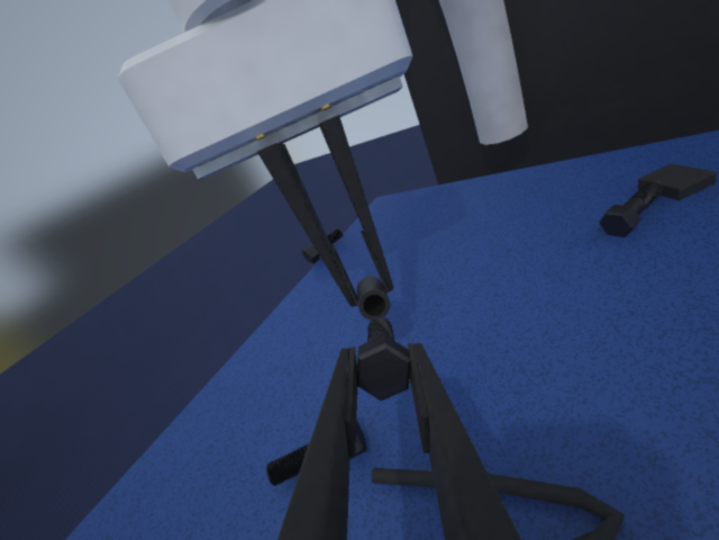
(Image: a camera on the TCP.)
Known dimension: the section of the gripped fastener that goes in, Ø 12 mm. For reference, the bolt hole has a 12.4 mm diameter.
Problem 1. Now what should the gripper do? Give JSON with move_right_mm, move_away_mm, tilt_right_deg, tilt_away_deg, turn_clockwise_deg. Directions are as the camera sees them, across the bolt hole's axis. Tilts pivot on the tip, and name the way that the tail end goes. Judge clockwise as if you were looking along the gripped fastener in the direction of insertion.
{"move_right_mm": 0.0, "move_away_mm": -4.0, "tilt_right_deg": 3, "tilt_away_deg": 3, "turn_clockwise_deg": 0}
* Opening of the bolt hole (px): (374, 305)
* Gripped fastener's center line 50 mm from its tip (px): (383, 372)
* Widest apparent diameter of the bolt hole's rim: 22 px
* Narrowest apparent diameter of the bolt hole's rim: 21 px
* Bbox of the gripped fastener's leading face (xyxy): [368, 316, 391, 338]
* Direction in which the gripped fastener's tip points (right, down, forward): [0.02, -0.17, 0.99]
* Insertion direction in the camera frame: [-0.04, -0.21, 0.98]
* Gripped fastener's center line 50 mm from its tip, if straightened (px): (392, 377)
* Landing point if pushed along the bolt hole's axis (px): (376, 312)
